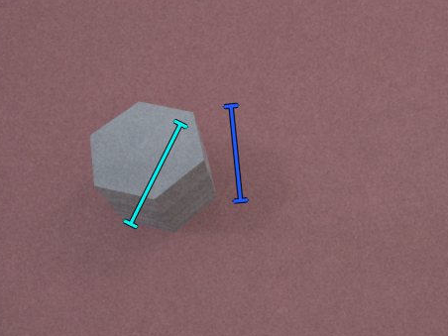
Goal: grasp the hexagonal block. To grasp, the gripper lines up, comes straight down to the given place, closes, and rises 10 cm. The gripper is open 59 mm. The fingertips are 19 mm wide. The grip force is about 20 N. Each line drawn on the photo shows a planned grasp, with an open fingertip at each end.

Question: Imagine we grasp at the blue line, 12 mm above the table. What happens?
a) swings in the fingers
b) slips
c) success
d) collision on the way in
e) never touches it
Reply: e
